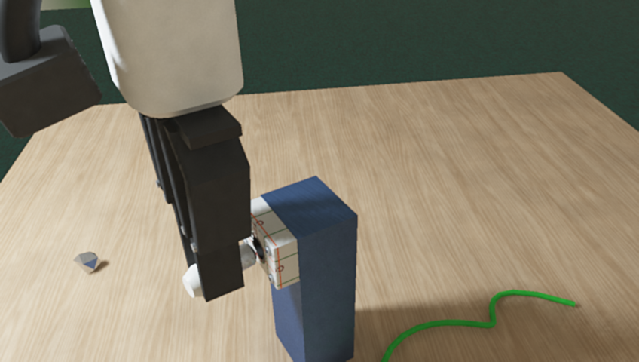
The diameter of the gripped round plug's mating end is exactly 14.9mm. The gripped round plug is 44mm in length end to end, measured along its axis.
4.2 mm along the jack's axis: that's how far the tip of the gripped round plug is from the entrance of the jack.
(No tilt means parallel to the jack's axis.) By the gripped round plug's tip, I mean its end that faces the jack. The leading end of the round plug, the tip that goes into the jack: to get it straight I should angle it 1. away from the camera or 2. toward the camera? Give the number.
2
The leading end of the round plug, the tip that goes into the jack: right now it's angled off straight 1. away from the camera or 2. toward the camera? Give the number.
1
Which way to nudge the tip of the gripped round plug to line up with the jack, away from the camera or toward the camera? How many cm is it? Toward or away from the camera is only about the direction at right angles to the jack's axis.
Can't tell exactly from this view: probably between 0.4 cm toward and 0.7 cm away. I'd look again from closer, or from another side.
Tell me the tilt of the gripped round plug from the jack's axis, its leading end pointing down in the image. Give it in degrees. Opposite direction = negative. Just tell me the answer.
-7.1
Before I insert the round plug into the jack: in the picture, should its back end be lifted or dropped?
Lifted
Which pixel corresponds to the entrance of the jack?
(258, 248)
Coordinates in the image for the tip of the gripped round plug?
(252, 252)
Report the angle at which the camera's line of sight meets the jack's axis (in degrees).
75.2
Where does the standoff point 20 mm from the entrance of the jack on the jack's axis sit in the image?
(227, 260)
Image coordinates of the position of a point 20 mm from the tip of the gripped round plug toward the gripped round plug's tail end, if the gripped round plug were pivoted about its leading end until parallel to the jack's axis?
(221, 264)
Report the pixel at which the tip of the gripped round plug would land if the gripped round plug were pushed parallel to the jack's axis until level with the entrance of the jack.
(258, 249)
